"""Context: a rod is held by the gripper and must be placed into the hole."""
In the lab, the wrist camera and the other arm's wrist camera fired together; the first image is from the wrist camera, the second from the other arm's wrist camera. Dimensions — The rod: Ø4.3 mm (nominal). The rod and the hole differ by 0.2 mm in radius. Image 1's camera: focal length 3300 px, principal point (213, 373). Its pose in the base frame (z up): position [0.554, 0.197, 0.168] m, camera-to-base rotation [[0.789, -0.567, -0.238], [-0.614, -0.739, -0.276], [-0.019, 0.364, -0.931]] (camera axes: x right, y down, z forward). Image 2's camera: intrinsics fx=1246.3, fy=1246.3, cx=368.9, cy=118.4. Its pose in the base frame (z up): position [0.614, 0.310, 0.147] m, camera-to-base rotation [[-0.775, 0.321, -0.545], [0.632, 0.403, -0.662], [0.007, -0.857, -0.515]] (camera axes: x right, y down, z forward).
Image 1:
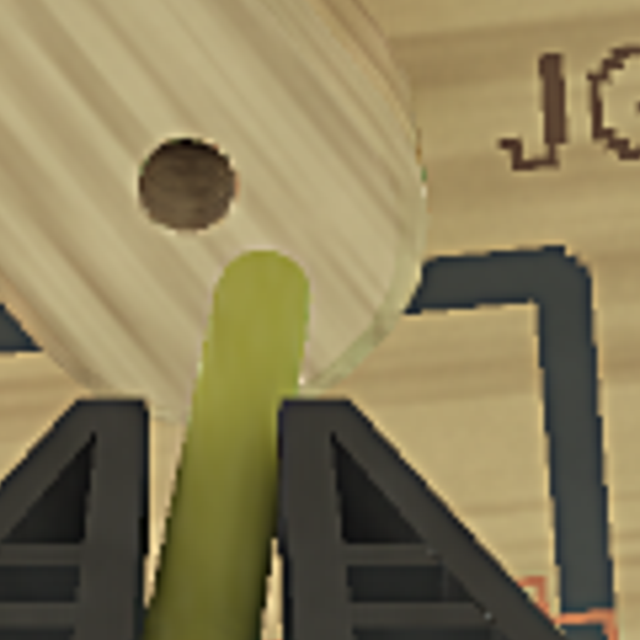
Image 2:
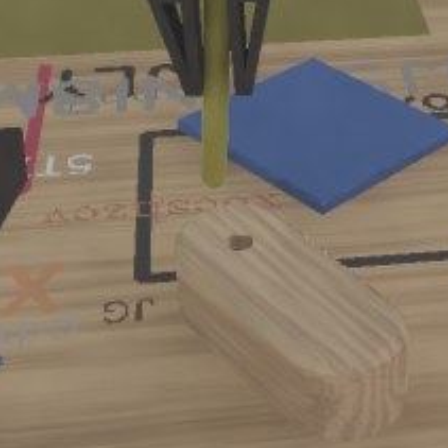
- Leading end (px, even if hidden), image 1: (266, 278)
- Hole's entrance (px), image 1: (187, 187)
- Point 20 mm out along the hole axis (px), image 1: (174, 332)
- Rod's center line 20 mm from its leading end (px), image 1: (228, 486)
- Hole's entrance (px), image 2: (239, 241)
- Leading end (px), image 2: (213, 186)
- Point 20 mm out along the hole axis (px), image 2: (233, 145)
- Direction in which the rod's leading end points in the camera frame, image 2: [-0.07, 0.90, 0.44]
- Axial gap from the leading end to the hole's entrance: 11.4 mm
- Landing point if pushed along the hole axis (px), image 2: (217, 240)
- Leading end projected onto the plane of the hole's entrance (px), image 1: (267, 198)
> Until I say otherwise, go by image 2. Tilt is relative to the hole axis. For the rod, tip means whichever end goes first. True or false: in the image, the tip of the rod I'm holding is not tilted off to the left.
False
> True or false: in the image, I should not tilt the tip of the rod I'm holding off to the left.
True
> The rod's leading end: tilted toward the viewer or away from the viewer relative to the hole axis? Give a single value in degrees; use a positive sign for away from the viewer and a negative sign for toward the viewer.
-5
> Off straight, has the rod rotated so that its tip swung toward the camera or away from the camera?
Toward the camera
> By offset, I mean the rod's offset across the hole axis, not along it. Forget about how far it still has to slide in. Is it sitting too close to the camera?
No
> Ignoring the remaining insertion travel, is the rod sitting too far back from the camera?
Yes.
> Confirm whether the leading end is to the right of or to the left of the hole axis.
Left
